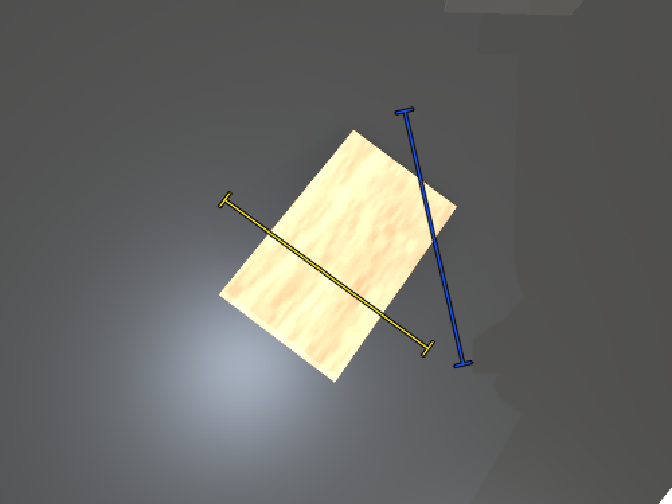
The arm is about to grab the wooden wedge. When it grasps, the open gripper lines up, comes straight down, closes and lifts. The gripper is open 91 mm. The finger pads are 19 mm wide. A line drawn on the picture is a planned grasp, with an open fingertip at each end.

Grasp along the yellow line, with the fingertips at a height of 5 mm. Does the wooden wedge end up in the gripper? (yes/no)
yes
